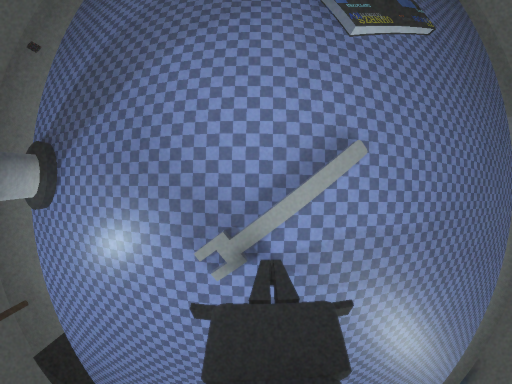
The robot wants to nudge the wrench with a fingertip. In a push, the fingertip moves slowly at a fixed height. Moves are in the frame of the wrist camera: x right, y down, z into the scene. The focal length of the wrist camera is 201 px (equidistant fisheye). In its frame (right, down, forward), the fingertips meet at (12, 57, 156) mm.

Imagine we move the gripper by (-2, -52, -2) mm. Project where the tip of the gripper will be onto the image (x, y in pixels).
(268, 198)

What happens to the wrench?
It slides, and turns clockwise by about 20° (seen from above).

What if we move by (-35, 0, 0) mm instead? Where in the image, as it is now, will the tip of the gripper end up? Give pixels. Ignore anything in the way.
(227, 262)

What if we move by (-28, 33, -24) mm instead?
(234, 311)

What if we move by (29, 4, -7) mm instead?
(307, 268)

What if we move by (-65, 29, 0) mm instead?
(195, 290)
